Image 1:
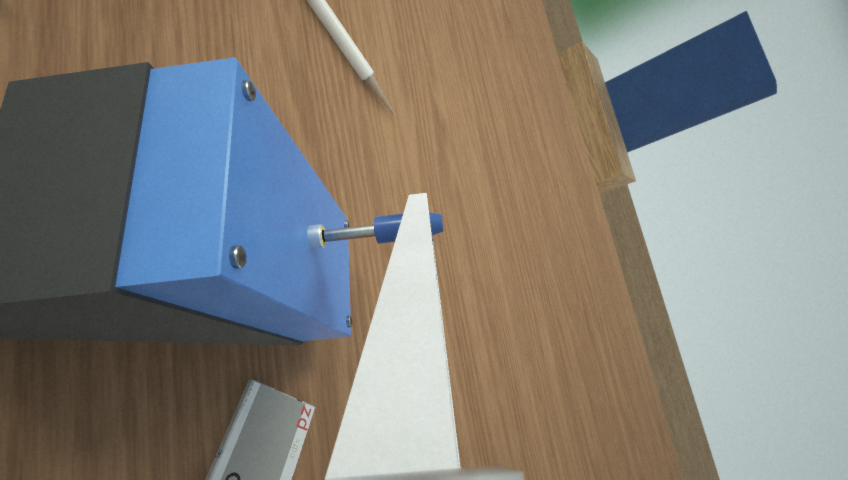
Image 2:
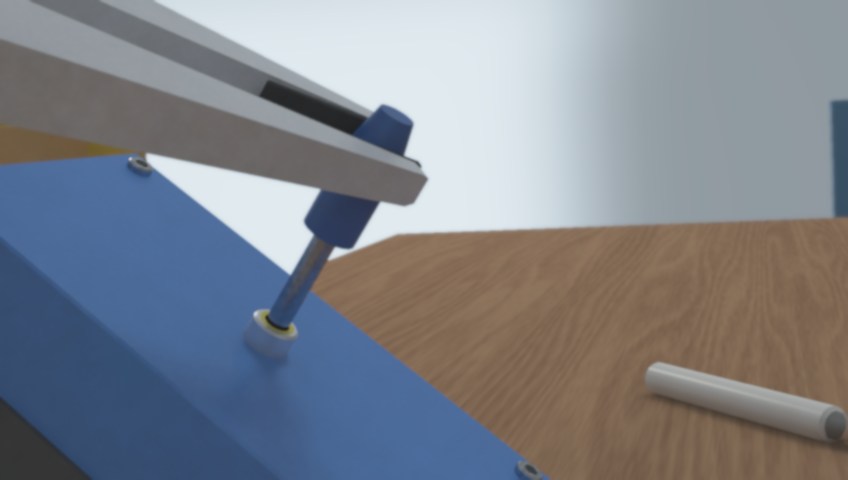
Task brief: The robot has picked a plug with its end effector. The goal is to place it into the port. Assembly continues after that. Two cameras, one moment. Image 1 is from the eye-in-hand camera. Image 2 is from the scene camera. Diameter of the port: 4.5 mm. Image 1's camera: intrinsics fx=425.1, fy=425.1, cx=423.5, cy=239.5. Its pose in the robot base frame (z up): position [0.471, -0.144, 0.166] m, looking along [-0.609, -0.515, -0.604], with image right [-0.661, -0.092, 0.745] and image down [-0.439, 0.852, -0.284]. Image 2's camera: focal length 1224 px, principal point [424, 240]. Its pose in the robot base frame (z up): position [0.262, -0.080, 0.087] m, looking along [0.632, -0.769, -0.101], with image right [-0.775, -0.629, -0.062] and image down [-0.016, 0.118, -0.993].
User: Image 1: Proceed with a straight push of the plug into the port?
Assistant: Yes. It's lined up and straight, so slide it straight in.
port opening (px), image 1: [323, 235]
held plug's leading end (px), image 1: [324, 236]
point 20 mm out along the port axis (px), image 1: [382, 229]
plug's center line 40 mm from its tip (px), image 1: [442, 222]
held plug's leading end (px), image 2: [277, 322]
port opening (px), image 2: [277, 322]
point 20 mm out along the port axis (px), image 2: [334, 222]
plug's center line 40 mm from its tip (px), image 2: [396, 115]
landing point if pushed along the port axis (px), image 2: [276, 323]
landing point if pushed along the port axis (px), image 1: [323, 236]
